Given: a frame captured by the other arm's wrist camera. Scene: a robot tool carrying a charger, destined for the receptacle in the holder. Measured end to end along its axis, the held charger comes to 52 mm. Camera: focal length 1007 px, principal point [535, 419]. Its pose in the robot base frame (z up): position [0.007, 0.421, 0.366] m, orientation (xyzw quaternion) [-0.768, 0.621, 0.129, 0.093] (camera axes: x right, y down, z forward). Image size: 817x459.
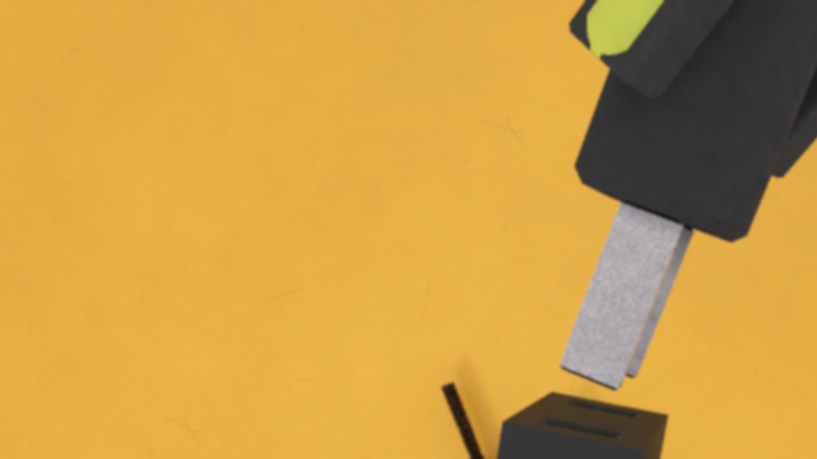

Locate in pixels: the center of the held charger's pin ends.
[599, 374]
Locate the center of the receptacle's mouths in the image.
[592, 417]
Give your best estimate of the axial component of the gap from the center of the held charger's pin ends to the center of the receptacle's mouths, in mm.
4.7 mm
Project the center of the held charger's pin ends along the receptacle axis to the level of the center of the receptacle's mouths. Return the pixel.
[591, 417]
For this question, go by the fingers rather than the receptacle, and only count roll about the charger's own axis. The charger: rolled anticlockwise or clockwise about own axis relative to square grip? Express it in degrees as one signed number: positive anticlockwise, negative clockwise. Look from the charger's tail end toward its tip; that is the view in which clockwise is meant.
22
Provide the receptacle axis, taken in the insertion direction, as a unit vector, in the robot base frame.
[-0.99, 0.00, -0.12]
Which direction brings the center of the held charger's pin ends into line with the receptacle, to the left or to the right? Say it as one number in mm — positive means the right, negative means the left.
0.1
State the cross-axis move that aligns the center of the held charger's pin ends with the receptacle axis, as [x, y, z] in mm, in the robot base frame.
[0.0, -0.1, 0.0]
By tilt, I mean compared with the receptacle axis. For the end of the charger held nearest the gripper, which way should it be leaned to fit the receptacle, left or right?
left
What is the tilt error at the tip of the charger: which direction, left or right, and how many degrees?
Left, 11°
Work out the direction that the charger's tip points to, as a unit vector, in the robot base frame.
[-0.98, 0.19, -0.07]
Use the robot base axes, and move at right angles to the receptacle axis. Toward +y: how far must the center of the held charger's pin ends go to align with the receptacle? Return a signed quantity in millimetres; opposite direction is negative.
-0.1
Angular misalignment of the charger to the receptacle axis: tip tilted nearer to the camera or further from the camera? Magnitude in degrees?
0°
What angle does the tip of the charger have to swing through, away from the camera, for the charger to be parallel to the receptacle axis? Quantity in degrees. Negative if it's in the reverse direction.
0
